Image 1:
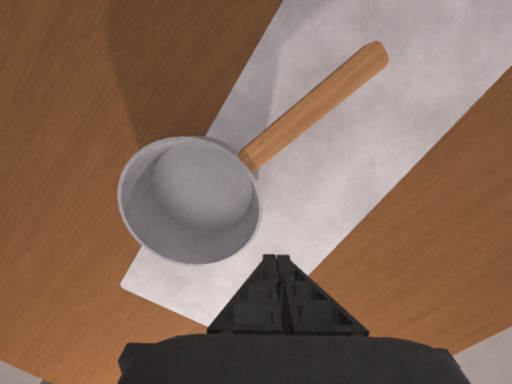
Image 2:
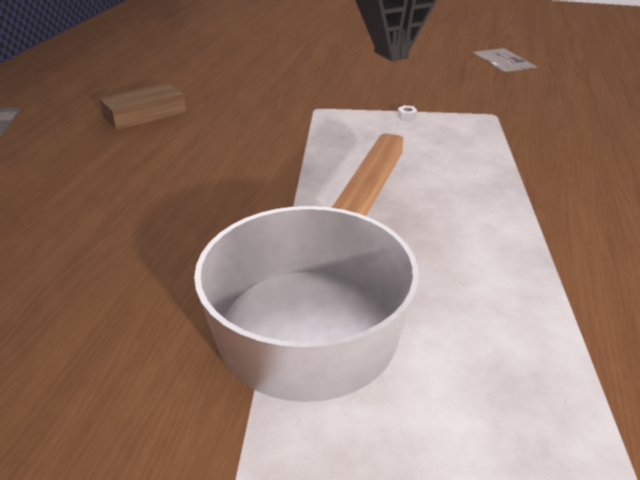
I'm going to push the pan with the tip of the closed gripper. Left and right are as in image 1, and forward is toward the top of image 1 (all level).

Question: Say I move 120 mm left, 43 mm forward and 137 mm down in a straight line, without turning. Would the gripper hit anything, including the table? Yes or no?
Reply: Yes
